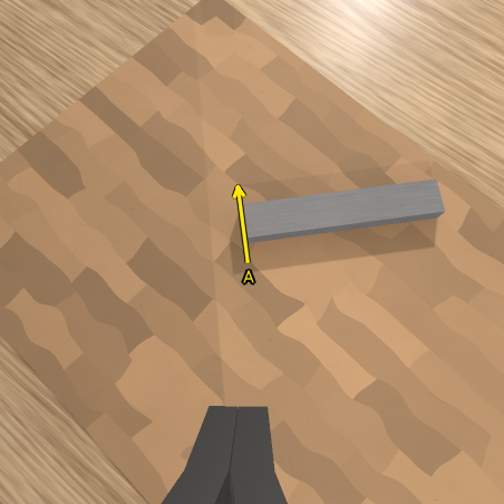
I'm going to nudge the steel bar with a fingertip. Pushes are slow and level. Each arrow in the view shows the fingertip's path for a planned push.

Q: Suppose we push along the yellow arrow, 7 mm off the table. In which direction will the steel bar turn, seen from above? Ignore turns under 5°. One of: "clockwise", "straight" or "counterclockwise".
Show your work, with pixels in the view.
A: The push goes from (247, 261) to (237, 187).
In the view, it goes mostly up.
The center of mass is at (339, 211).
The push's line passes left of the center of mass.
Pushing up, left of the center of mass, turns it clockwise.
Answer: clockwise
